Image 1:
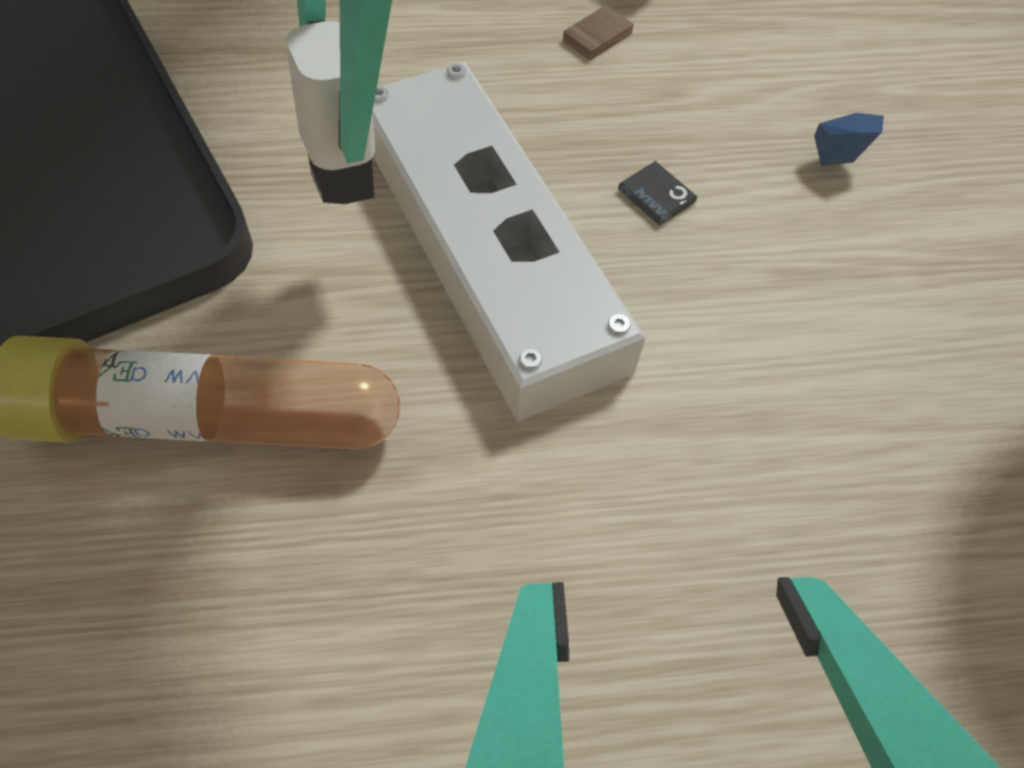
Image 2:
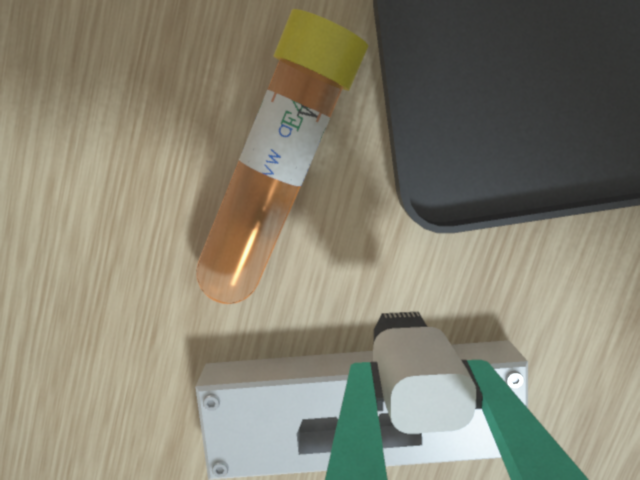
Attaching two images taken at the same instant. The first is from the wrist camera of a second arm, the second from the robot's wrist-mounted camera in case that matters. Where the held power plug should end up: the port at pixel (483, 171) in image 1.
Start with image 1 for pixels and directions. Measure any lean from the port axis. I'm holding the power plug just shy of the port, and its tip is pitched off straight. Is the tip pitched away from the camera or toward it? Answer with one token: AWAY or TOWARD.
TOWARD

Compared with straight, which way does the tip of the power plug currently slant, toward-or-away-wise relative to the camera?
Toward the camera

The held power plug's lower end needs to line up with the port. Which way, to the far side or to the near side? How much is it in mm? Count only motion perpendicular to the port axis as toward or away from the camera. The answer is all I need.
Far side, 13.1 mm

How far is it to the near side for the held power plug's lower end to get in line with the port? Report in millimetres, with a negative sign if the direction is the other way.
-13.1

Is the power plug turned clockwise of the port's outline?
Yes.

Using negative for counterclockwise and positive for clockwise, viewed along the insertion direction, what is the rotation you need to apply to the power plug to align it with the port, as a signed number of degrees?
-2.9°

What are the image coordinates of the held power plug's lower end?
[341, 183]

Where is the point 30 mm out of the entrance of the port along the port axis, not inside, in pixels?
[484, 91]

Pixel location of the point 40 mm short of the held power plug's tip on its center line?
[327, 55]

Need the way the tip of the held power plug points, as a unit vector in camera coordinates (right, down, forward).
[-0.08, 0.56, 0.82]

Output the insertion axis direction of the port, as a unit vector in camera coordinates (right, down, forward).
[-0.04, 0.50, 0.87]

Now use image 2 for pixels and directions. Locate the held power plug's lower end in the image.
[399, 331]

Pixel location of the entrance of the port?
[397, 429]

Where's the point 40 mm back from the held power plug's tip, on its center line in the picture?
[431, 400]

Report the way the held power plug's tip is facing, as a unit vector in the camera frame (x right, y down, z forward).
[-0.06, -0.27, 0.96]

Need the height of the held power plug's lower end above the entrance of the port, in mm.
12.6 mm

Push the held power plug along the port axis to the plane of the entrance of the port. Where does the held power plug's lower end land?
[394, 317]

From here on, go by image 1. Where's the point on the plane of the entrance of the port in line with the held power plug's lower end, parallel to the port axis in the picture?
[346, 214]
